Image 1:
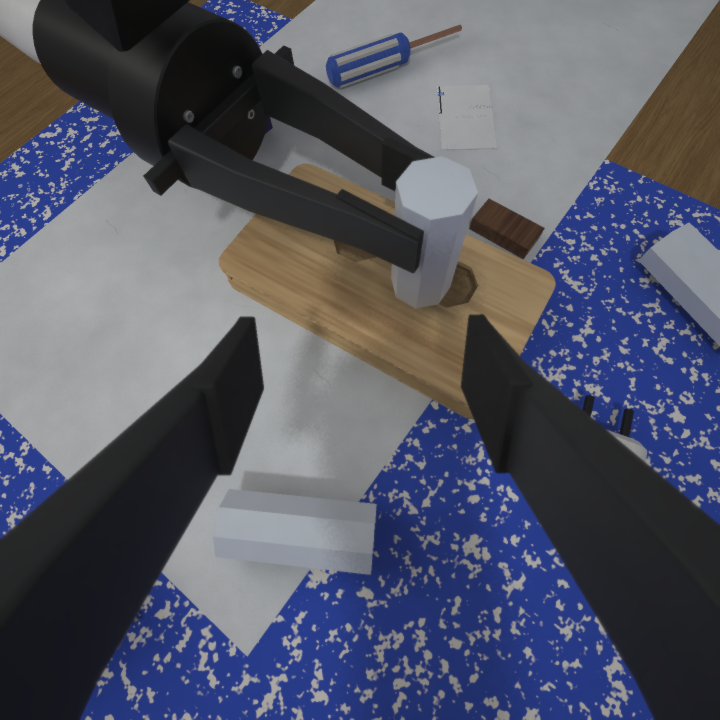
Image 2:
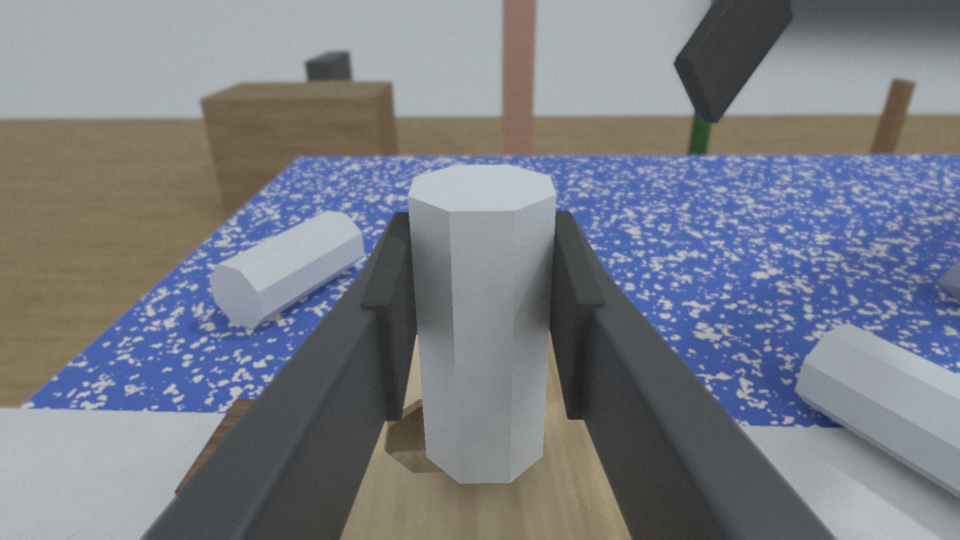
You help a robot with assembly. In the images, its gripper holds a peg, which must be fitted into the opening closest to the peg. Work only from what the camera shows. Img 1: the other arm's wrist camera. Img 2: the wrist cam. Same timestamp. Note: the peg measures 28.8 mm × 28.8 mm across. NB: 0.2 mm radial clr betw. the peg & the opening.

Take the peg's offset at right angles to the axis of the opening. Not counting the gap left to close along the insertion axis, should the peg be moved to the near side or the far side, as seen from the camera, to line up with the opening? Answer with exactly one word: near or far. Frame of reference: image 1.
far

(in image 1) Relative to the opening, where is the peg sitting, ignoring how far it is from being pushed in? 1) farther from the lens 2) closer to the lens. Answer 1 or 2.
2

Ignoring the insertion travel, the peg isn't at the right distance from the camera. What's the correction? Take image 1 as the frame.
Move it farther from the camera.

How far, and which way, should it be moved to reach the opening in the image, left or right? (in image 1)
15 mm right

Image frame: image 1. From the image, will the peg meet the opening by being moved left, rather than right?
No

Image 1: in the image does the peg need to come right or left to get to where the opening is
right
